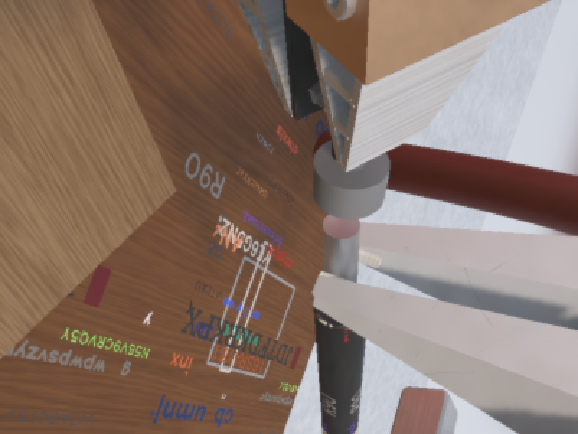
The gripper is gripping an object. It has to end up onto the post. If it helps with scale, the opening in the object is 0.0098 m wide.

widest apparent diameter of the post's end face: 37 px
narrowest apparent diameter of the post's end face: 28 px
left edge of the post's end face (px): (322, 224)
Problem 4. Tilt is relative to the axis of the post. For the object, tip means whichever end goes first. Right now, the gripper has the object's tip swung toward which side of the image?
Left
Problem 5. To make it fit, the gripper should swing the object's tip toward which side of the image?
Right
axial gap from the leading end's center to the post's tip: 11.1 mm
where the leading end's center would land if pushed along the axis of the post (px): (347, 229)
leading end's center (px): (348, 194)
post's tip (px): (341, 224)
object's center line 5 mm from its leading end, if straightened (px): (349, 176)
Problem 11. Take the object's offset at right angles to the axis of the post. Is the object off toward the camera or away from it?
toward
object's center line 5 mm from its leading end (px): (350, 175)
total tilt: 4°
